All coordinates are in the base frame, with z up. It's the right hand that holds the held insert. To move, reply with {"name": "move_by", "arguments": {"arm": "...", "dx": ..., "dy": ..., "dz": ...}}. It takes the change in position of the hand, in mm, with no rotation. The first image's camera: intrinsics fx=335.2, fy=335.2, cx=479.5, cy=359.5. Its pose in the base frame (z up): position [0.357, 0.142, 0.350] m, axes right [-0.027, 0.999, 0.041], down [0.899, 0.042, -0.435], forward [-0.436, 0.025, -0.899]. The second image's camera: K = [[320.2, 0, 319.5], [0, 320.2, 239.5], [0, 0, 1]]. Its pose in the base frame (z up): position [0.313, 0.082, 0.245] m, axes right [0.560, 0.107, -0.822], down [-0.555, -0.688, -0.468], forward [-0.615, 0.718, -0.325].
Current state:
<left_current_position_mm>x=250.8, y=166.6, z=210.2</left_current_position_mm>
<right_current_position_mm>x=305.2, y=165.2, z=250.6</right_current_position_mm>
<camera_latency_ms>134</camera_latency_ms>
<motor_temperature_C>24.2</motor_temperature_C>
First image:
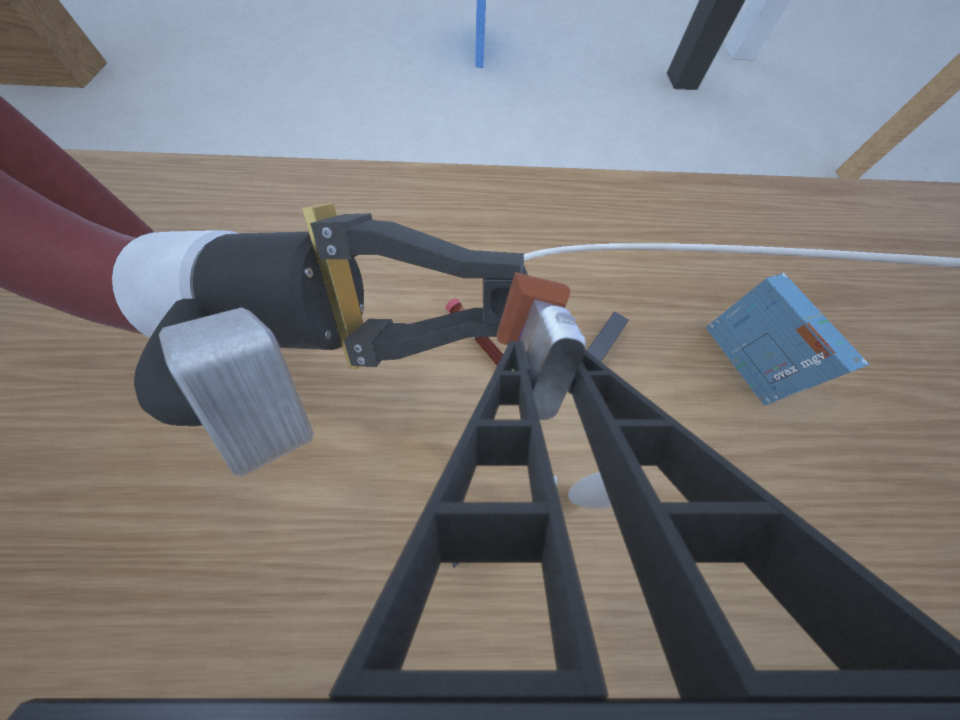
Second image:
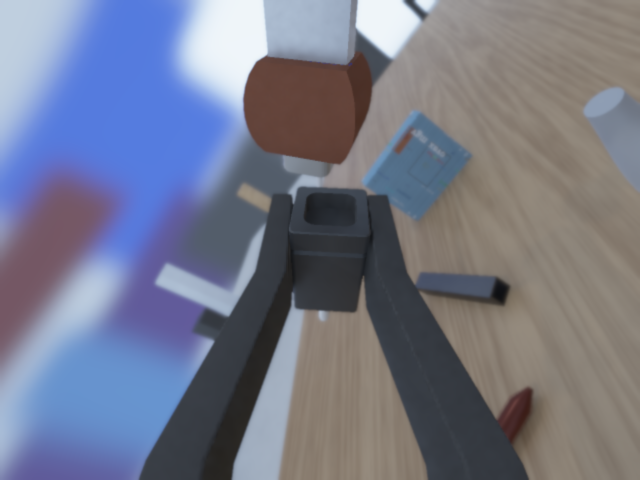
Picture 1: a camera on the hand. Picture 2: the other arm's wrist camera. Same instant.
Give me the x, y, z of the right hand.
x=305.2, y=165.2, z=250.6

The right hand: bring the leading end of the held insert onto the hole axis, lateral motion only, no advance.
{"name": "move_by", "arguments": {"arm": "right", "dx": 3.7, "dy": -7.6, "dz": -5.7}}
